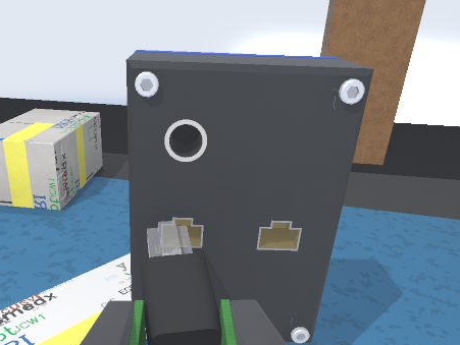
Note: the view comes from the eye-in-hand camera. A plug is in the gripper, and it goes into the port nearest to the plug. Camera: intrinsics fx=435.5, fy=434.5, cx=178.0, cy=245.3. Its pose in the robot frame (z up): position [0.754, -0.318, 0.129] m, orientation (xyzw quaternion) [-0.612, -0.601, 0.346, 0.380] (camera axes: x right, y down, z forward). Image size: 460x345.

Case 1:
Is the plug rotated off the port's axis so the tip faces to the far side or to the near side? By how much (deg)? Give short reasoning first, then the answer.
Tip at (166,234)
30 mm back along its center line: (180,316)
If it were straight, that would be at (163,291)
The difference has a component of 27.7 px to the far side
At about 3.39 px/mm, that's 27.7 / 3.39 = 8.2 mm
Its back end leans asin(8.2 / 30) = 16° that way, so its tip points to the near side
Answer: Near side, 16°
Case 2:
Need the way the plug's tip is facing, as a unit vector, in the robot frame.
[-0.96, -0.11, 0.27]
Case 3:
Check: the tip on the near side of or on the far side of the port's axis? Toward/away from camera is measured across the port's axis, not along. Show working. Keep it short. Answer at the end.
Tip at (166,234), port at (181,235)
Gap along the axis ≈ 5.0 mm
Pushed straight in, it lands at (167,227)
Its miss has a component of 8.2 px to the near side
Scale that way ≈ 2.91 px/mm
Offset = 8.2 / 2.91 = 2.8 mm
Answer: Near side
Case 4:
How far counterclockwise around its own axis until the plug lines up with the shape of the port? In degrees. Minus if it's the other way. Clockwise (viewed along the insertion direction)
-3
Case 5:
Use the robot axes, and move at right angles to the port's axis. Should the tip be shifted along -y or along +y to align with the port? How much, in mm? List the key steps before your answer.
Move right ≈ 4.6 mm, along [0.04, 1.00, 0.01]
Move to the far side ≈ 2.8 mm, along [0.00, 0.01, -1.00]
y: 4.6 × 1.0 + 2.8 × 0.01 = 4.6 mm
Answer: +y, 4.6 mm
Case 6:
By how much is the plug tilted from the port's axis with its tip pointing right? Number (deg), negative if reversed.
-8
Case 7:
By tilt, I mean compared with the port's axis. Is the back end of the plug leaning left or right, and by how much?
Right, 8°
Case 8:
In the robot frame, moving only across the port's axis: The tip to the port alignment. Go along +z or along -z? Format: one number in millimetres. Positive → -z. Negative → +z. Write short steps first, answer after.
Move right ≈ 4.6 mm, along [0.04, 1.00, 0.01]
Move to the far side ≈ 2.8 mm, along [0.00, 0.01, -1.00]
z: 4.6 × 0.01 + 2.8 × -1.0 = -2.8 mm
Answer: 2.8
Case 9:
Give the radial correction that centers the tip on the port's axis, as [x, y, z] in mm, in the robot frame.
[0.2, 4.6, -2.8]
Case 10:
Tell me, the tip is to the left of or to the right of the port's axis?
Left
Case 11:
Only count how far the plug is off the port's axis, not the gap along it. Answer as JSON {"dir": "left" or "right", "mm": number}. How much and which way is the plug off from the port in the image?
{"dir": "left", "mm": 4.6}
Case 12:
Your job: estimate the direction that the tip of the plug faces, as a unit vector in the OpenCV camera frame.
[-0.13, -0.69, 0.71]
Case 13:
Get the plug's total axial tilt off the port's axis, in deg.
18°
